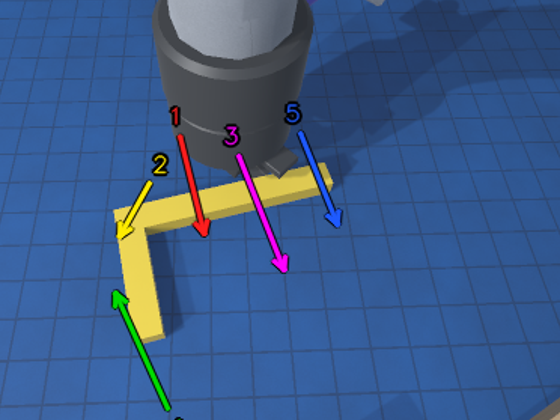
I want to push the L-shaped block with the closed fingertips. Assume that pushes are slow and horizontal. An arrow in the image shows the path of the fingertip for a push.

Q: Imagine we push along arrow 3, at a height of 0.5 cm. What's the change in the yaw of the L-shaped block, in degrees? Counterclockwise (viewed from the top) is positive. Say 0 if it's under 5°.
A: -45
